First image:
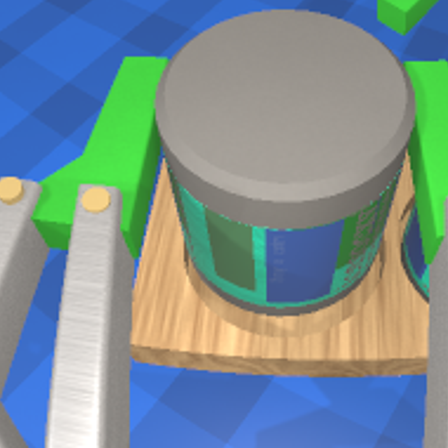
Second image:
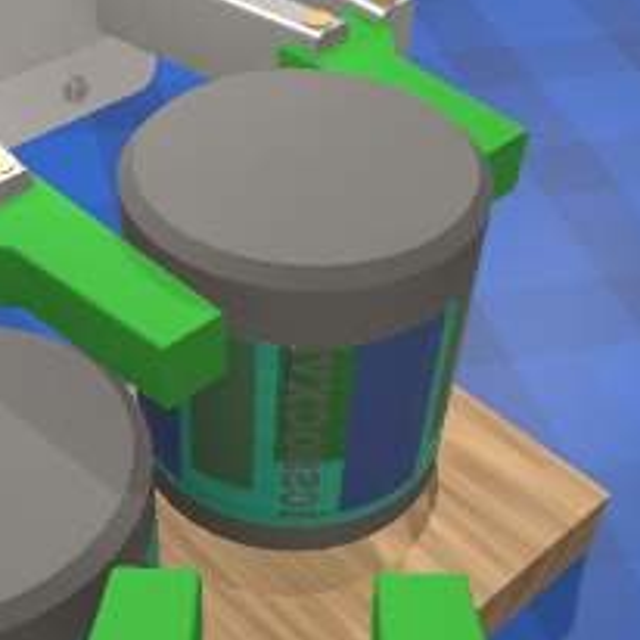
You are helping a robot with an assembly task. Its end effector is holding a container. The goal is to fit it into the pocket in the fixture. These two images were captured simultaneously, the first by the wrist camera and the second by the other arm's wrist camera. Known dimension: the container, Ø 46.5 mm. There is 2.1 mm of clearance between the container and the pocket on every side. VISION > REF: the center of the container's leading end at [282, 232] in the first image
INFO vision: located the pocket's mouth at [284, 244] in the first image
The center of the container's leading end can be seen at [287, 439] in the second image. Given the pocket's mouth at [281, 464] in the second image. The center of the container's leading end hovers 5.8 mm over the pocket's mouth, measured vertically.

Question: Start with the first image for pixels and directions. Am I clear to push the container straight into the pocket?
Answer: Yes. It's lined up and straight, so slide it straight in.
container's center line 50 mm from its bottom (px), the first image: [285, 92]
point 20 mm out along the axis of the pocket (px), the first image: [286, 202]
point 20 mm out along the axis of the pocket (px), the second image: [287, 376]
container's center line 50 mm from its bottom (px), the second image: [304, 170]
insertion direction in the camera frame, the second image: [-0.02, 0.68, 0.73]
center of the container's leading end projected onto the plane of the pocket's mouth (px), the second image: [286, 463]
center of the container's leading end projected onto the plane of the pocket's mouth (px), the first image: [282, 243]

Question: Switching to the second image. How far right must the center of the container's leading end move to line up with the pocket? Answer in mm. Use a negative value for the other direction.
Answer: -0.7
